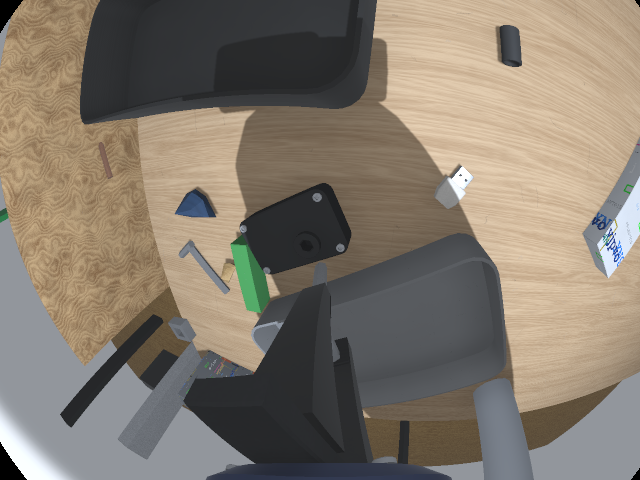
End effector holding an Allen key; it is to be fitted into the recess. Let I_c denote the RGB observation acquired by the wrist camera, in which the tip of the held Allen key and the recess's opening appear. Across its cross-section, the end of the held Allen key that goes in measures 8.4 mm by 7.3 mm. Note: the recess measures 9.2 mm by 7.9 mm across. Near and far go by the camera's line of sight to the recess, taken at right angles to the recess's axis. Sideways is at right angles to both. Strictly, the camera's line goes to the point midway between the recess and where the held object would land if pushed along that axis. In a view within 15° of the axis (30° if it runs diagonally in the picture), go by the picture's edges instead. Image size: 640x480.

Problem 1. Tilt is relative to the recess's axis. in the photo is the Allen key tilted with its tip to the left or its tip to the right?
left
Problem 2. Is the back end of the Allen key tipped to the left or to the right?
right
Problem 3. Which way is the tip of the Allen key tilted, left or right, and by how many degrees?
Left, 7 degrees
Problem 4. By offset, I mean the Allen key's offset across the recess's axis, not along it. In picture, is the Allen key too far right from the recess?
Yes
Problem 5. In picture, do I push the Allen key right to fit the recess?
No
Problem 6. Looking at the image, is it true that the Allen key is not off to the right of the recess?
No
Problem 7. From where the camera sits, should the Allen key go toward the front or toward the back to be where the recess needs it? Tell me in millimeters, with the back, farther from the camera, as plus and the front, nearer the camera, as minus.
-4.8 mm
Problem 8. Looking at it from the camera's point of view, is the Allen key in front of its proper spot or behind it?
behind
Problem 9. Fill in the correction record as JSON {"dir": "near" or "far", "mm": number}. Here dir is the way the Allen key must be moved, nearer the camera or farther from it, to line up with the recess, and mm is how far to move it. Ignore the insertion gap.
{"dir": "near", "mm": 4.8}
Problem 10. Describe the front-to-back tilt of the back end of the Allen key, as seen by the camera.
Leaning toward the camera
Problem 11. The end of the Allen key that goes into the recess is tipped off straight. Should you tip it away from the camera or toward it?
toward
